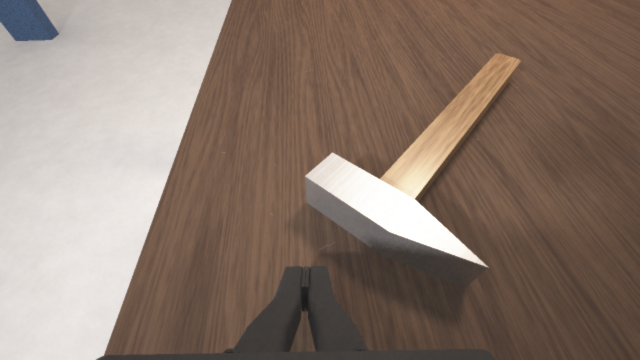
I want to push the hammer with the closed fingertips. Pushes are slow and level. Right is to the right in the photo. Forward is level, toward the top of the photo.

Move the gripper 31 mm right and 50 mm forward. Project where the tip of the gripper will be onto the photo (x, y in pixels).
[357, 200]

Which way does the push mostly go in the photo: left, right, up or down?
up

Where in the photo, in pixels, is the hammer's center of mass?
[387, 196]

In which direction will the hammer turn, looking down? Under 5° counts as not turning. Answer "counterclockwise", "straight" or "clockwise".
clockwise

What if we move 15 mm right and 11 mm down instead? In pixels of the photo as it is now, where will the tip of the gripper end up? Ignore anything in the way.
[334, 285]

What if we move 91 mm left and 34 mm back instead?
[101, 350]
